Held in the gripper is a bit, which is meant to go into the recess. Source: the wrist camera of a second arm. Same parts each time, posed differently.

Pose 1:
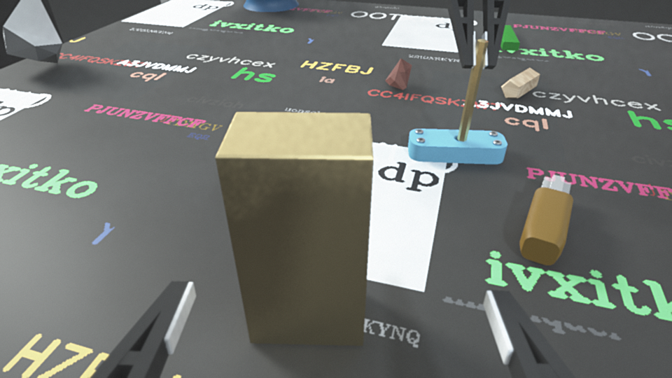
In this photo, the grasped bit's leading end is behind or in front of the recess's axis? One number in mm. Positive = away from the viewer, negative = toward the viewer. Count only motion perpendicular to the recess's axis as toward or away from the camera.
-4
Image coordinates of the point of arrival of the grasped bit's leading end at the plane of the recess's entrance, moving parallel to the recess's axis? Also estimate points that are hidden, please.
[461, 142]
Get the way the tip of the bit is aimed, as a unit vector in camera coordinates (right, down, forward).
[-0.03, 0.83, 0.56]
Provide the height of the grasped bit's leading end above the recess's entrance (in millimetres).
1 mm

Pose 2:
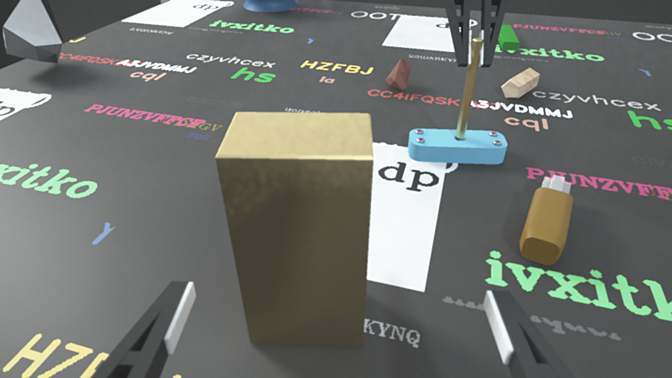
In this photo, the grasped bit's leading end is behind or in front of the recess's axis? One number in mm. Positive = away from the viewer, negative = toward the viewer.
0
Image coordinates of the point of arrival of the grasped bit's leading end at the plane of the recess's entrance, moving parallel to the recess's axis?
[459, 138]
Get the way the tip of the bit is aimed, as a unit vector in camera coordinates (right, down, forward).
[0.00, 0.81, 0.59]
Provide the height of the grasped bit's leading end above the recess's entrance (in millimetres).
1 mm

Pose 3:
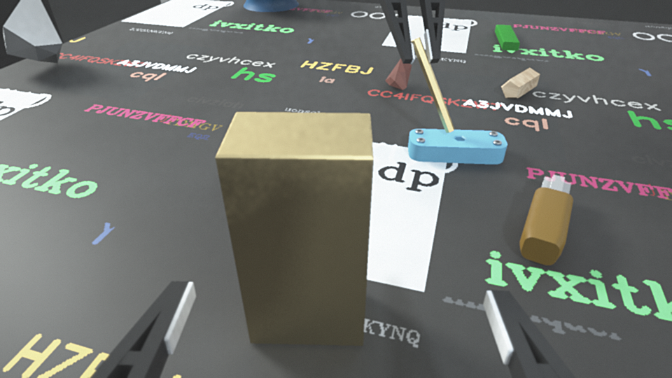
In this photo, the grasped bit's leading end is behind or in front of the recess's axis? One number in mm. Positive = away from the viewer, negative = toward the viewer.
1
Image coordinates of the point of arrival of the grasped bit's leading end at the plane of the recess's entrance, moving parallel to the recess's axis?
[449, 135]
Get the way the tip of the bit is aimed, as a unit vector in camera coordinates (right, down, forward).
[0.42, 0.86, 0.30]
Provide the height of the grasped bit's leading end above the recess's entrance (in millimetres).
3 mm

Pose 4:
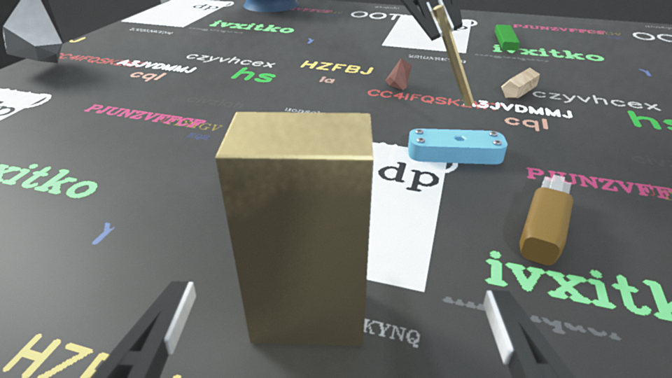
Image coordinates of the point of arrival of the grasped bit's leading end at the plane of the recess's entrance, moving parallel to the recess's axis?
[462, 138]
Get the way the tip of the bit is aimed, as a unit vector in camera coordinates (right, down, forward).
[0.42, 0.76, 0.49]
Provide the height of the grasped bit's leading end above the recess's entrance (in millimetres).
20 mm

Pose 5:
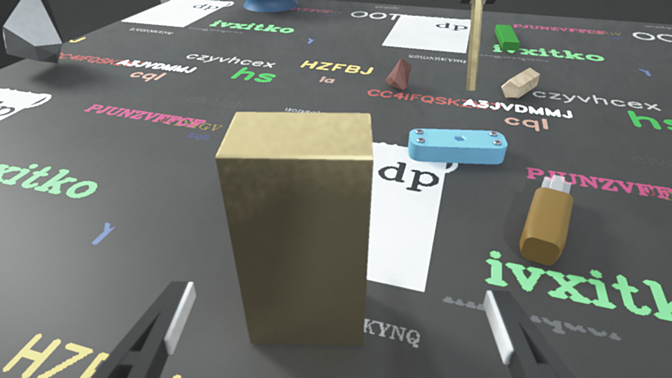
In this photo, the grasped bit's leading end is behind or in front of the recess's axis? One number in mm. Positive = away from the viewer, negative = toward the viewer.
-5
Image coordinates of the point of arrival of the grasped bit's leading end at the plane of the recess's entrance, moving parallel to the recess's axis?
[461, 142]
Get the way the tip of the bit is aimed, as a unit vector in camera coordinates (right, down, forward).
[0.04, 0.93, 0.36]
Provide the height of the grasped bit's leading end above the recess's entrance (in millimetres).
30 mm
